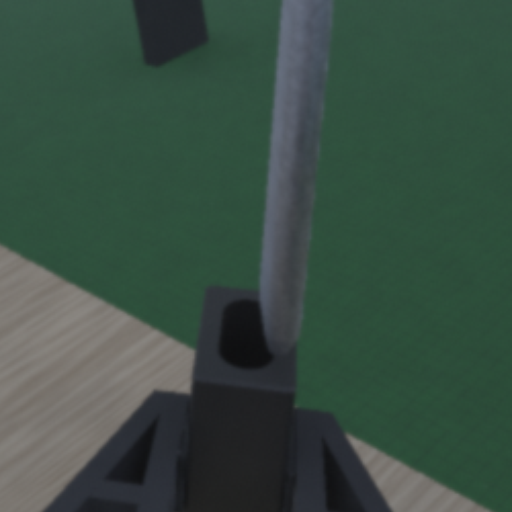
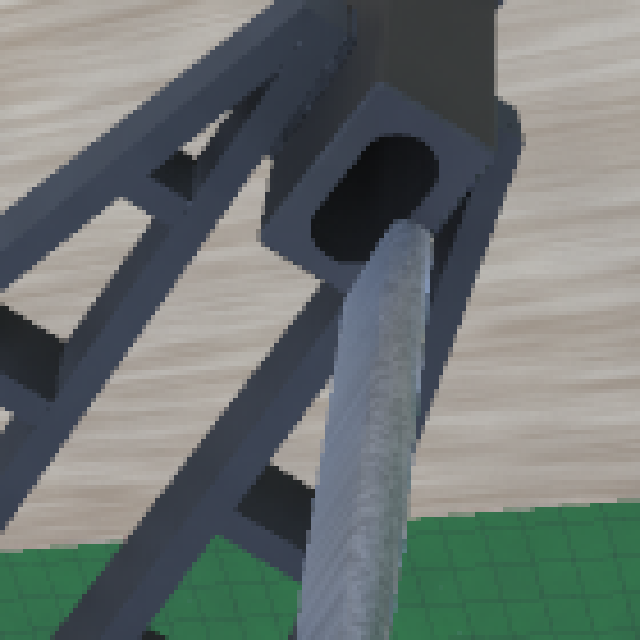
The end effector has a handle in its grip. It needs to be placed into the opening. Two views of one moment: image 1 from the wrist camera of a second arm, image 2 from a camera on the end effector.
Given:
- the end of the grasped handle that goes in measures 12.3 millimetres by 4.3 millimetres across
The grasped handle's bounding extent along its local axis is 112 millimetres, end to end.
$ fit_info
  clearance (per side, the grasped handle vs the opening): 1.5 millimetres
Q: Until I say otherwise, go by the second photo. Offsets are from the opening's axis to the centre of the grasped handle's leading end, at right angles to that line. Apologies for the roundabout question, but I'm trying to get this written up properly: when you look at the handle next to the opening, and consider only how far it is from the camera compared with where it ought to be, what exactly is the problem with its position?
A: It's too far from the camera
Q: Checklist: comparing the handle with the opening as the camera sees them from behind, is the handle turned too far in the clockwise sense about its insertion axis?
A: No
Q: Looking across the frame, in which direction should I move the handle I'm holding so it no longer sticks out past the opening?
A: To the left.
